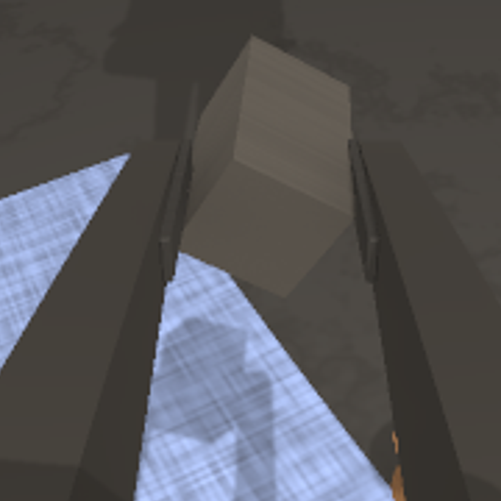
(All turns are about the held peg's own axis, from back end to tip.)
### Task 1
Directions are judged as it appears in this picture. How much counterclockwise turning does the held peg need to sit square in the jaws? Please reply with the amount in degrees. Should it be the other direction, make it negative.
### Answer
30
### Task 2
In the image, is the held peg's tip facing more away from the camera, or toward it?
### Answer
Away
